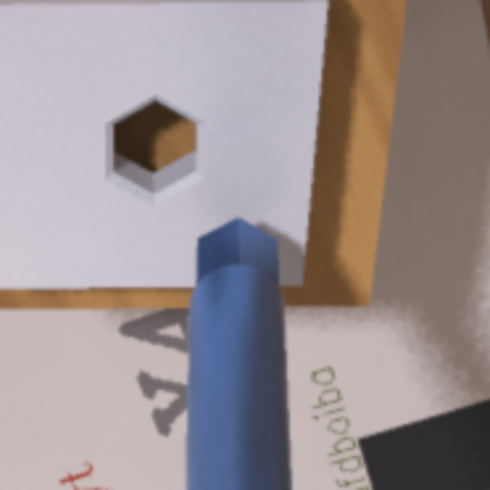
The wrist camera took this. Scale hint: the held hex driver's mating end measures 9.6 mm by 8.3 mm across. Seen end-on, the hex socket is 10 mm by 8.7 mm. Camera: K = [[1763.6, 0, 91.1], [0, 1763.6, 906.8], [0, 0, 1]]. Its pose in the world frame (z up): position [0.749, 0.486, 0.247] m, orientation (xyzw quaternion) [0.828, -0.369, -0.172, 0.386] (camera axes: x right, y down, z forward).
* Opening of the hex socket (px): (155, 151)
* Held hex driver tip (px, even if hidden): (236, 257)
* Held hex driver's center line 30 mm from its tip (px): (238, 423)
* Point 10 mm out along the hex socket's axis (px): (157, 201)
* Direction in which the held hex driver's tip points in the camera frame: [0.05, -0.76, 0.65]
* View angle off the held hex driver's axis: 29°
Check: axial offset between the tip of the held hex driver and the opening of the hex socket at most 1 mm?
No
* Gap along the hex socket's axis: 6.2 mm
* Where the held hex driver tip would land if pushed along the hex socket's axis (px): (233, 226)
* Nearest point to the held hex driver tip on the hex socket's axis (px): (156, 182)
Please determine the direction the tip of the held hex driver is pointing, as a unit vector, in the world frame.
[0.02, -0.04, -1.00]
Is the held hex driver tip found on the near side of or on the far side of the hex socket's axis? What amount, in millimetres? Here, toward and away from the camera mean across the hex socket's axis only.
Far side, 9.1 mm
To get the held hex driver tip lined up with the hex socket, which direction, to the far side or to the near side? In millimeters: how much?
Near side, 9.1 mm
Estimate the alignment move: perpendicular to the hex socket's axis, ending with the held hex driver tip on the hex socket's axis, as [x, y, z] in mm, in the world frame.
[0.4, 11.8, 0.0]
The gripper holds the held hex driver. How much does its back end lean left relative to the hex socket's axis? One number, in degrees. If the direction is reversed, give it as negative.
3
